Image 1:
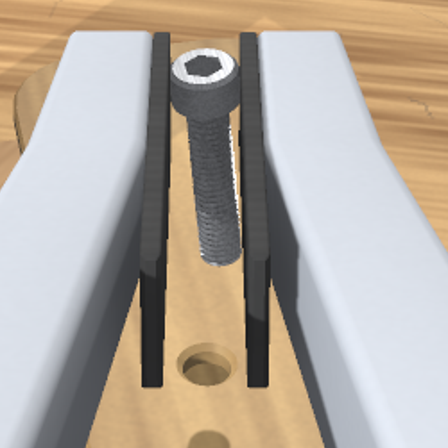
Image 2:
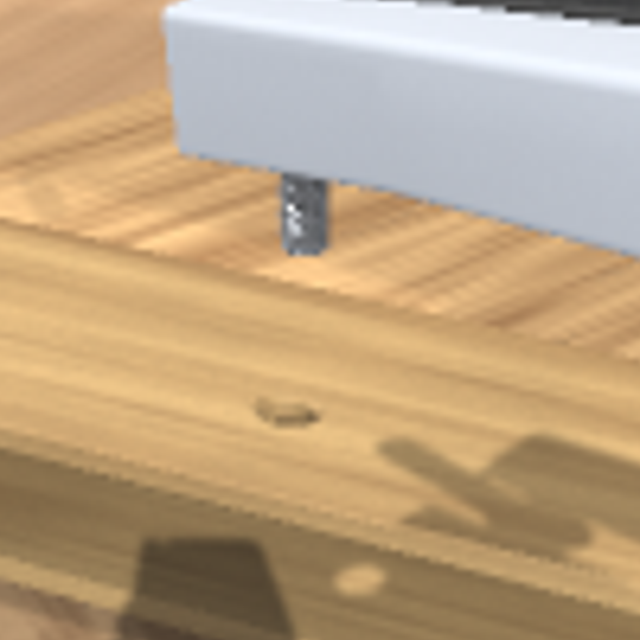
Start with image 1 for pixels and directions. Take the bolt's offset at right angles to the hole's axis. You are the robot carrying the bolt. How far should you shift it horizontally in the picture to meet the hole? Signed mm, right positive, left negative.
-1 mm
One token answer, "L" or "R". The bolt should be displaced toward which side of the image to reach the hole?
L
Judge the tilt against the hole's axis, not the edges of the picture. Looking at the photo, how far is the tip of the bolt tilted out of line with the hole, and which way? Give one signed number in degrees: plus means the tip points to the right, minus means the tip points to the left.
4°
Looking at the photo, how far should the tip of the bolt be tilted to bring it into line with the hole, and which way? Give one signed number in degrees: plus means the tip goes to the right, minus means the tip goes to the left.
-4°
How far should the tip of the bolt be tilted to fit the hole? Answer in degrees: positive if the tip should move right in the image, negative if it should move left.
-4°
